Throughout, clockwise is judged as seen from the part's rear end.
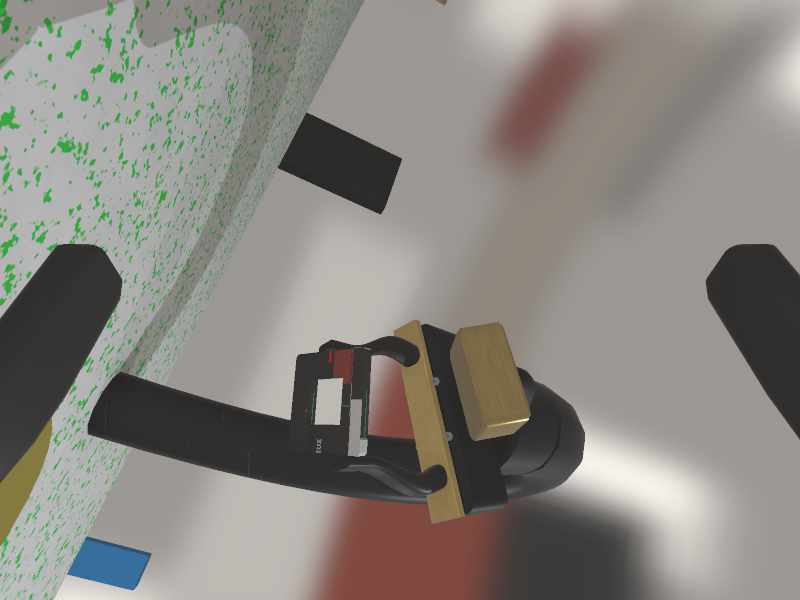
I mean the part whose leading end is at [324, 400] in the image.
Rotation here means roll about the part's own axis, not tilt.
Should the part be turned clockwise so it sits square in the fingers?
yes
